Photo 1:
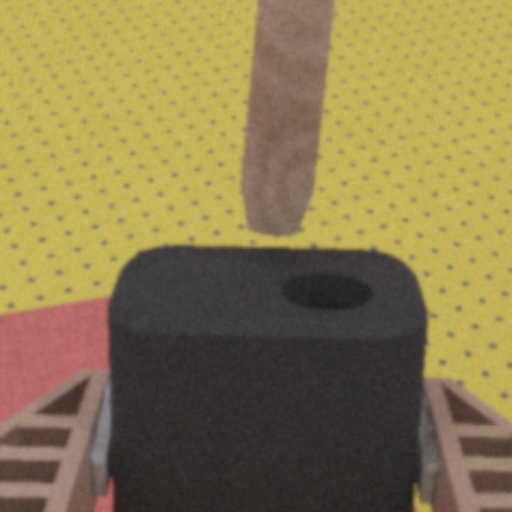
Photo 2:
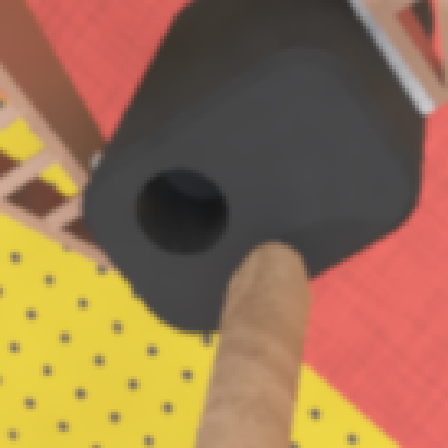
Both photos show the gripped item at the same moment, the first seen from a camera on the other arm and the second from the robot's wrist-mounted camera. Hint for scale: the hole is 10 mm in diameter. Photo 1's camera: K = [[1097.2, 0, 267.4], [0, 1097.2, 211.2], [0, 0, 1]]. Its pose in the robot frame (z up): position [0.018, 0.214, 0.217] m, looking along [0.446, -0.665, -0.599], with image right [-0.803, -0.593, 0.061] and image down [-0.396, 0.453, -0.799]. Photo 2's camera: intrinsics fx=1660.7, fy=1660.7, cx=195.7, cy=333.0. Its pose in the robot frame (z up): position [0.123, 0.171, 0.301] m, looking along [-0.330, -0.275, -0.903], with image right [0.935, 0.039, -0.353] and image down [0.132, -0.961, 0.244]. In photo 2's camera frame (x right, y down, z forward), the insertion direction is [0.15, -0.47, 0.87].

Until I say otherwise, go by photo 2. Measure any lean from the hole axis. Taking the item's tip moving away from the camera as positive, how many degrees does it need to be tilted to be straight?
8°

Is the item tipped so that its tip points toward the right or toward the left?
Its tip points toward the left.

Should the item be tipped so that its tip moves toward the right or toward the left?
Its tip should move toward the right.

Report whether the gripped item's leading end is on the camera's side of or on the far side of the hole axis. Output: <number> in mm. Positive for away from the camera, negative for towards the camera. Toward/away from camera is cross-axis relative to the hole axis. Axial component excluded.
1.1

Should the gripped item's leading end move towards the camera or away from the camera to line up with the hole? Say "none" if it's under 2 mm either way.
none

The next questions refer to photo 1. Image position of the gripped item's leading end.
x=272, y=230

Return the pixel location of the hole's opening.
x=327, y=291

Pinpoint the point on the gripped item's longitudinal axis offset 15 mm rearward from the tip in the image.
x=286, y=100

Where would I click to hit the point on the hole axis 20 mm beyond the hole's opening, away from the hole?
x=334, y=110

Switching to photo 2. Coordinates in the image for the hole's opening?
x=182, y=212

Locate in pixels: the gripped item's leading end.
x=275, y=267

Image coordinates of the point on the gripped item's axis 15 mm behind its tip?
x=259, y=353

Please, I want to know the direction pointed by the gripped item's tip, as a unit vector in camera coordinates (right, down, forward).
[0.14, -0.59, 0.80]

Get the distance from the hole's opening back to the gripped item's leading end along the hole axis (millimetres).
3.5 mm

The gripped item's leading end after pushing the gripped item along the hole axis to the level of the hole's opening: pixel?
x=278, y=252

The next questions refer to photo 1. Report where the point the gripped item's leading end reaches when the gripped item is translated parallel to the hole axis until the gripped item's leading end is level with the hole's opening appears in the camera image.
x=272, y=258
